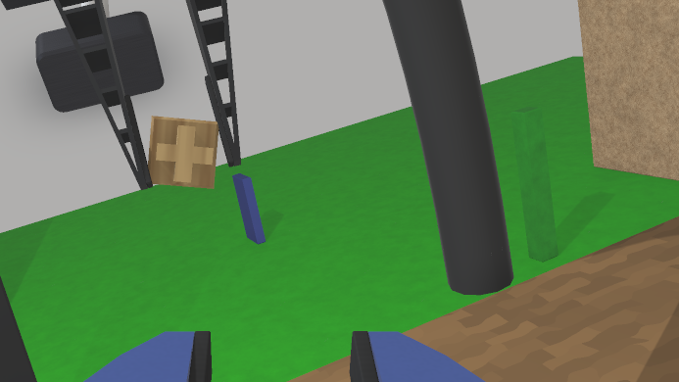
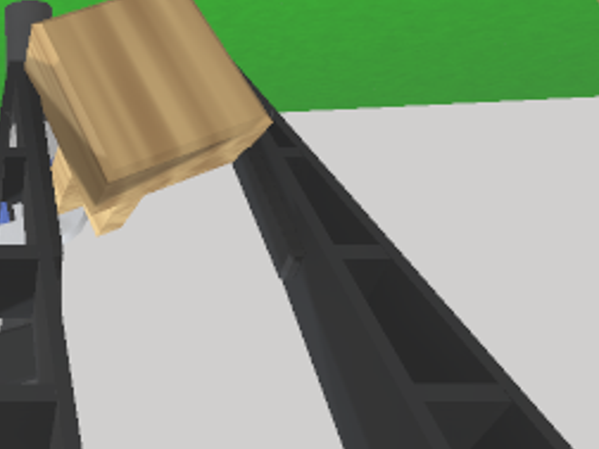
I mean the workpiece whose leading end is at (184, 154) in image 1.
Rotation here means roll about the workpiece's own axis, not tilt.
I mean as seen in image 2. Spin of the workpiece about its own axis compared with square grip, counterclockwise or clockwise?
Counterclockwise
